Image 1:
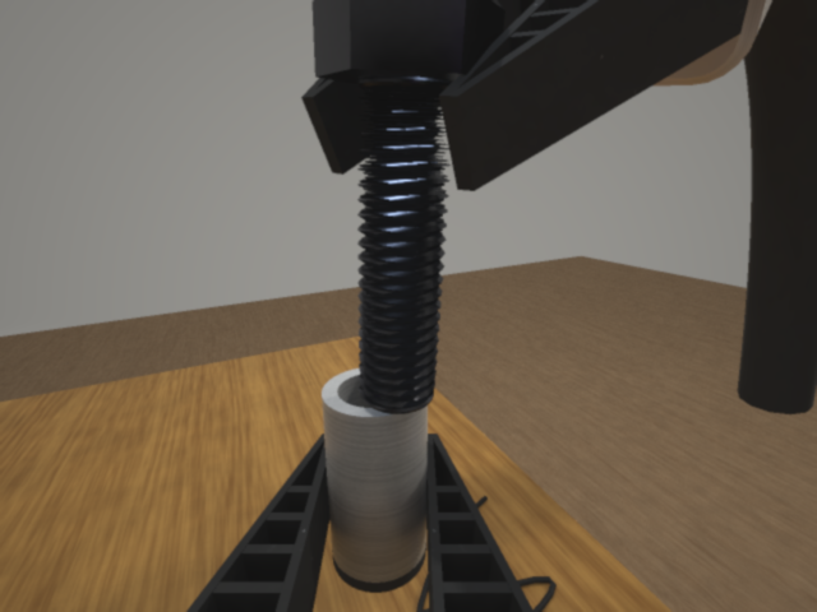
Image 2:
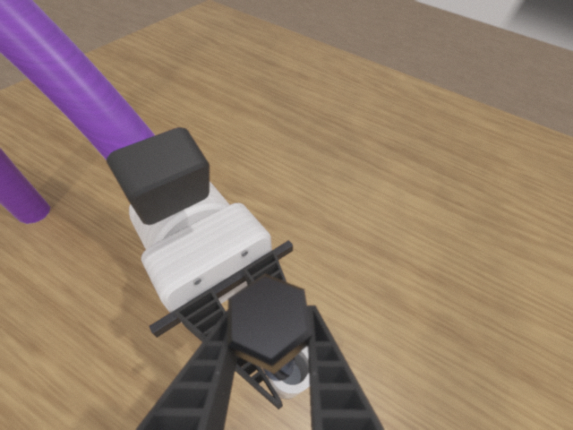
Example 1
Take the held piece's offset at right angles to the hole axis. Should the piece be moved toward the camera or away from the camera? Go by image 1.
away from the camera

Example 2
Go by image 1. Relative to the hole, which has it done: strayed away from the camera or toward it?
toward

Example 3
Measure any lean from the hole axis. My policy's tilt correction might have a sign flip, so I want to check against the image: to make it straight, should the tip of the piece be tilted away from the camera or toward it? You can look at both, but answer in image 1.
The tip should be tilted toward the camera.

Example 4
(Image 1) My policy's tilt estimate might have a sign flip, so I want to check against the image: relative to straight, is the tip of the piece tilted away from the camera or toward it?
The tip is tilted away from the camera.

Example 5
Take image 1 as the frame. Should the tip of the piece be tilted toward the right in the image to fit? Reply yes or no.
yes

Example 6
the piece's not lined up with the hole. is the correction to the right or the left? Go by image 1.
to the left

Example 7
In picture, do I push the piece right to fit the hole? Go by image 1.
No

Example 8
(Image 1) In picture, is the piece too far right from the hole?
Yes
